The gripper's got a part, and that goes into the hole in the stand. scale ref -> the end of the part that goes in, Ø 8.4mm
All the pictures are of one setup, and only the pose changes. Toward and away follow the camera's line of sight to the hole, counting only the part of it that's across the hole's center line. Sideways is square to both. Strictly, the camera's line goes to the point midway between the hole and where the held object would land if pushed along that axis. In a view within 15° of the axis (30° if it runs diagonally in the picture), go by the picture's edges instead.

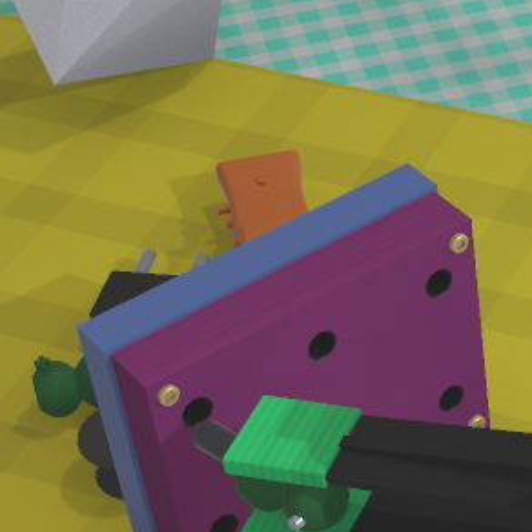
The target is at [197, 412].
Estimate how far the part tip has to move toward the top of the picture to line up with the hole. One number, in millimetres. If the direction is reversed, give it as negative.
2.7

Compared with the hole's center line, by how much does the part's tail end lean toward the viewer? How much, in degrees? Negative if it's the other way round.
-5

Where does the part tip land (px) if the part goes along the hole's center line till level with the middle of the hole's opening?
[187, 416]

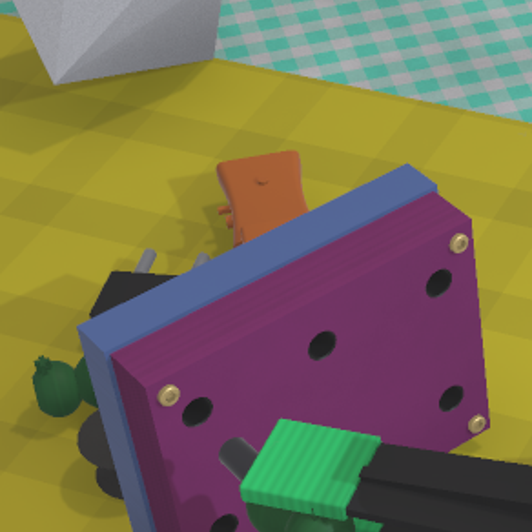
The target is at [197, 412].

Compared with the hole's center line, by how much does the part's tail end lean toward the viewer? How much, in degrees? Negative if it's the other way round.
0

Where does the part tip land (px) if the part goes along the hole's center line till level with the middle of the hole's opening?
[189, 410]

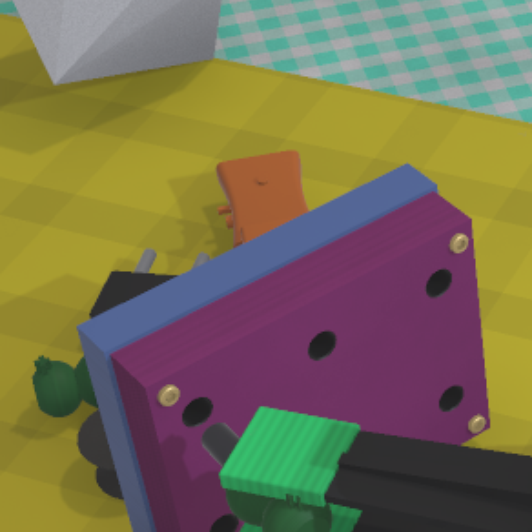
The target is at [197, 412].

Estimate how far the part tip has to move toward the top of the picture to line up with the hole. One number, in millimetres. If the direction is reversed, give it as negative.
1.4

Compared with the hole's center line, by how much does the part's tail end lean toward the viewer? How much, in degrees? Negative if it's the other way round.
0

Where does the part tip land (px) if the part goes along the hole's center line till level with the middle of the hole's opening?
[190, 412]

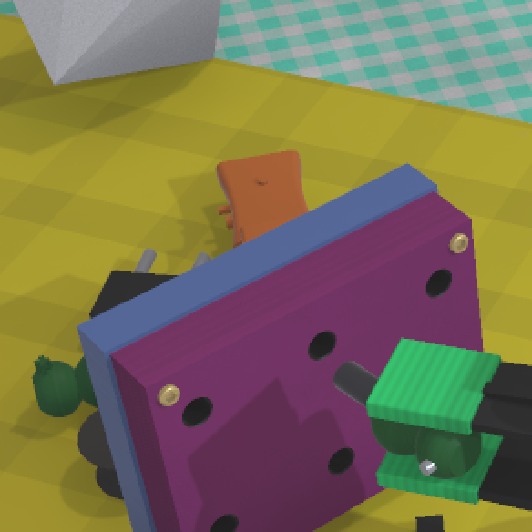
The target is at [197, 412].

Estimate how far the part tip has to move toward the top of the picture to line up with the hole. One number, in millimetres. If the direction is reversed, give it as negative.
-33.6

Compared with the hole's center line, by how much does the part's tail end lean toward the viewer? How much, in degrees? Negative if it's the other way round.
-3

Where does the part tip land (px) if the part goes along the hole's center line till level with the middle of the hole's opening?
[297, 333]

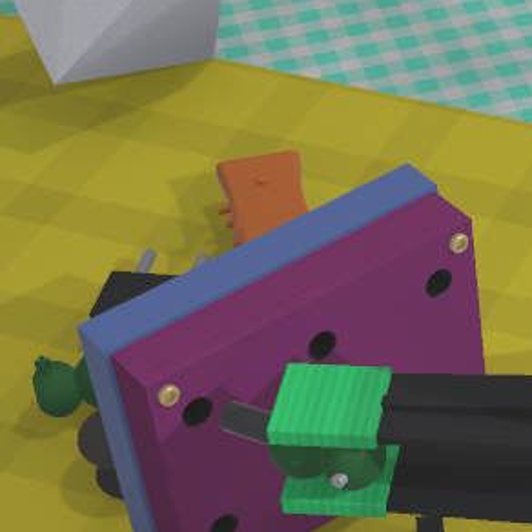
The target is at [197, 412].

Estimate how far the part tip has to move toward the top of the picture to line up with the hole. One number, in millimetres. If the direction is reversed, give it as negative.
-5.0

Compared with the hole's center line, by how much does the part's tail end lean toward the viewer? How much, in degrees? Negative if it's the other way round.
-4

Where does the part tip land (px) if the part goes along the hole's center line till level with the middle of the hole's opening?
[210, 398]

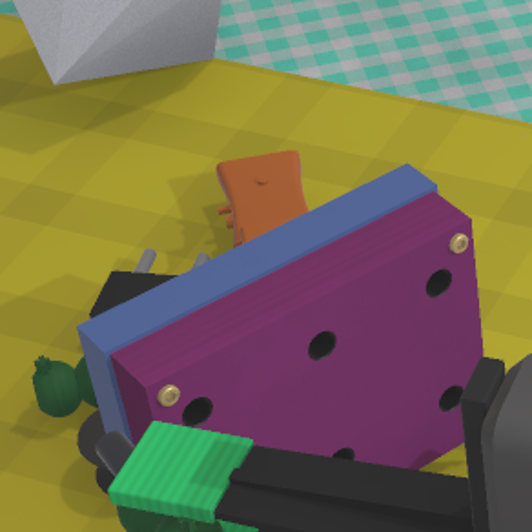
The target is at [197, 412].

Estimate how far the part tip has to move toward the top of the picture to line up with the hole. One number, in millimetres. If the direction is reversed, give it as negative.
21.5

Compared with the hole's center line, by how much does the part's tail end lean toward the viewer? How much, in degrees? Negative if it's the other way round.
-5

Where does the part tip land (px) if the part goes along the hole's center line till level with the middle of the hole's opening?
[106, 439]

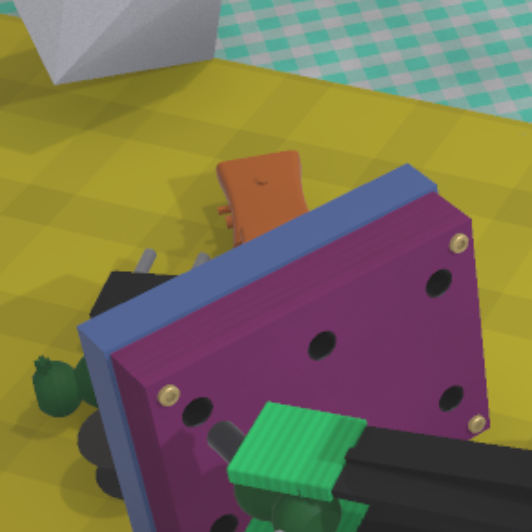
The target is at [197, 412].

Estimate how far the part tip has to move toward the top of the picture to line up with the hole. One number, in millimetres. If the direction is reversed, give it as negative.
0.0

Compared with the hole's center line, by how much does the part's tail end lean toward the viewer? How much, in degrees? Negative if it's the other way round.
0

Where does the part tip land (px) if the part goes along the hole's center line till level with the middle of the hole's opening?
[197, 412]

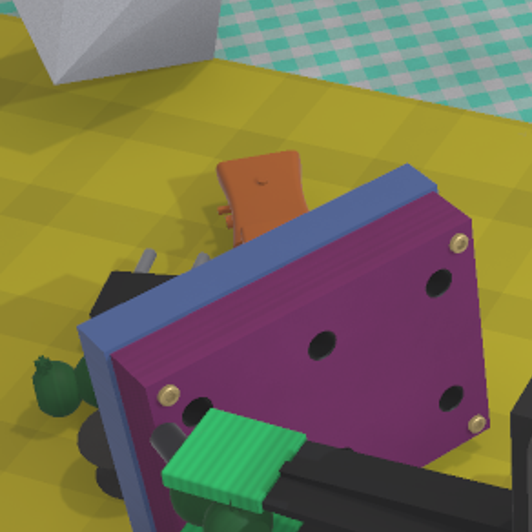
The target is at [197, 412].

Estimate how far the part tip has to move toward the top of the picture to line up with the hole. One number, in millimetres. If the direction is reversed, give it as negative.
10.3

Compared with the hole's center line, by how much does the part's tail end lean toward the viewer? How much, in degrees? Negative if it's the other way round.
1

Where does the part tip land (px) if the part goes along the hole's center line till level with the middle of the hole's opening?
[163, 434]
